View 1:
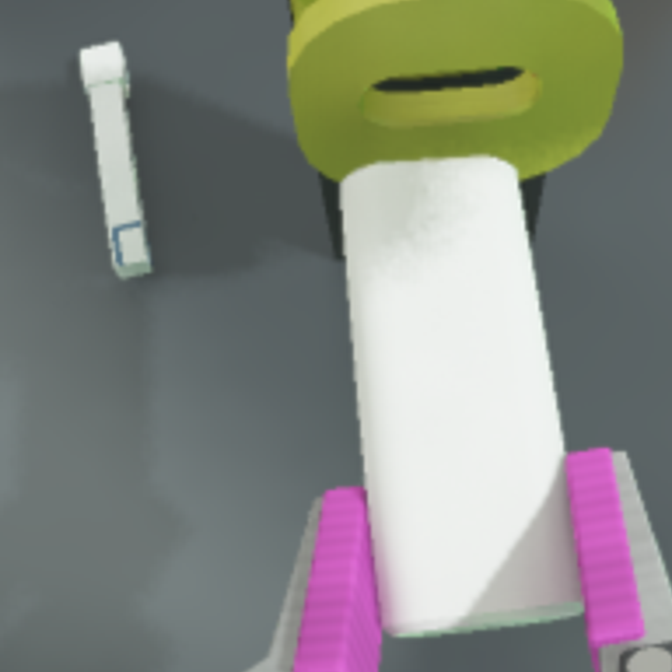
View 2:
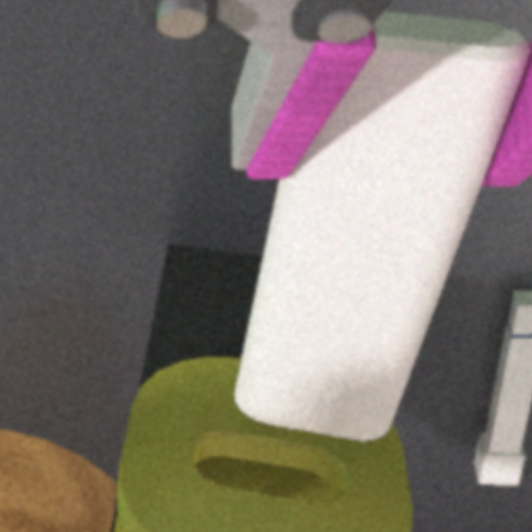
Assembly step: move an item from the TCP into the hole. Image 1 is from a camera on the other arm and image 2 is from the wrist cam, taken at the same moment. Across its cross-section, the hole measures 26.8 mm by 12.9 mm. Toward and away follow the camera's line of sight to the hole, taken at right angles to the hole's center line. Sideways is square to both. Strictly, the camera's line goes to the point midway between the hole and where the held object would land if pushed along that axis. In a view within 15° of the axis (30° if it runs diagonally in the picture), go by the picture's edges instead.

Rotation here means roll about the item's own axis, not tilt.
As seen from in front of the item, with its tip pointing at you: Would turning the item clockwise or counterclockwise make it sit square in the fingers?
Clockwise
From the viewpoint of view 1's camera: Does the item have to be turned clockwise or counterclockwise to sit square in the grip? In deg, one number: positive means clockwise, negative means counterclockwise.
-13
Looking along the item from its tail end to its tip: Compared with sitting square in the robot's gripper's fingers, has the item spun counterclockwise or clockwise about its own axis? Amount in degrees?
Clockwise, 13°
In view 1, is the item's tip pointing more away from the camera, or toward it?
Away
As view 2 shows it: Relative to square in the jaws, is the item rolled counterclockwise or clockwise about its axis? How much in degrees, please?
Clockwise, 13°
